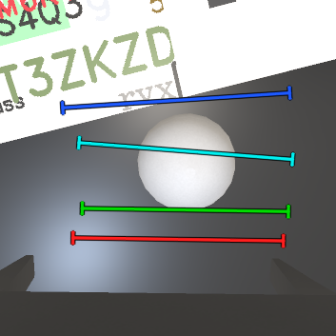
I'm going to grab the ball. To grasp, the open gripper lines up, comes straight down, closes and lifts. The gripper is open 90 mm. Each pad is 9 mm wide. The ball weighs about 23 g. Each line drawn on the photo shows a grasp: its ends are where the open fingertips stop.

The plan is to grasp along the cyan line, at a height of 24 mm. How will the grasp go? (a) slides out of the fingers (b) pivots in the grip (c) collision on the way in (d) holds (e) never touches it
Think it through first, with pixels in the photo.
Open fingertips: [79, 142] and [292, 159]
Way in: clear.
The fingers overlap it by 17 mm from their tips.
Width at the pads: 39 mm
Once gripped, the pads press on it about 15° from head-on.
Weight: about 23 g
Center of mass: [186, 162], 5 mm horizontally from the middle of where it's gripped
The pads can hold that.
Answer: d
